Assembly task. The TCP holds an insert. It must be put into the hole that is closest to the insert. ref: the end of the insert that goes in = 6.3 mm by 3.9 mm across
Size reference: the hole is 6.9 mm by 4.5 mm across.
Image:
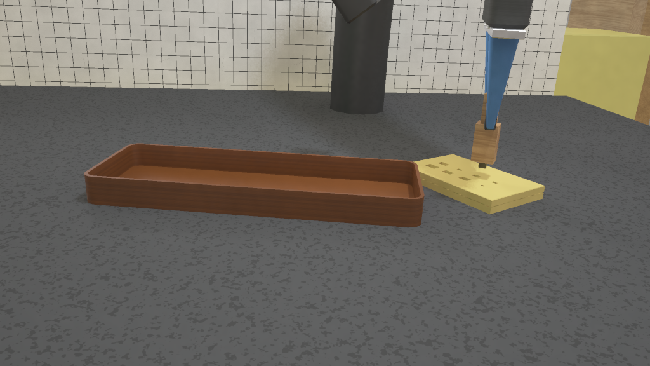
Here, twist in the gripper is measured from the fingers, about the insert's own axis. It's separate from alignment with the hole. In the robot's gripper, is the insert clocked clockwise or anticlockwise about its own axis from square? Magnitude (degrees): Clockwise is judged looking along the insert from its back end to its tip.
Unclear from this view: probably between 34.0° clockwise and 26.0° anticlockwise. A closer look or another angle would help.
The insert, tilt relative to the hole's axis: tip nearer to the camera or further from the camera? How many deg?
0.0°
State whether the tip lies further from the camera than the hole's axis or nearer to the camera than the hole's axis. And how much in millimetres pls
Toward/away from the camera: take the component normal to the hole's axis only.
Hard to tell from this view: probably between 9.0 mm nearer and 3.0 mm further. A closer look or another angle would help.
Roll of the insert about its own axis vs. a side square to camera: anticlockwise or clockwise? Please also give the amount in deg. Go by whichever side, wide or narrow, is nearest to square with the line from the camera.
Unclear from this view: somewhere between 23.0° clockwise and 37.0° anticlockwise. A closer look or another angle would help.
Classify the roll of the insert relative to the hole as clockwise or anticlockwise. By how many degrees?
Unclear from this view: somewhere between 3.0° clockwise and 57.0° anticlockwise. I'd look again from closer, or from another side.
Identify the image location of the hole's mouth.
(476, 175)
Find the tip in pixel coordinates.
(482, 167)
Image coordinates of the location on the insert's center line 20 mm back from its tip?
(485, 144)
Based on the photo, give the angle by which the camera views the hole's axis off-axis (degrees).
72.4
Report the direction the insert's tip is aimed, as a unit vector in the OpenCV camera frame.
[-0.04, 0.94, 0.34]
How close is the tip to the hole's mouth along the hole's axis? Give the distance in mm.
8.7 mm
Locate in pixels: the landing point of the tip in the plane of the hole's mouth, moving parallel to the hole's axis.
(480, 177)
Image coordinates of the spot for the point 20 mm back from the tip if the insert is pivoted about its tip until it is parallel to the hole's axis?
(485, 144)
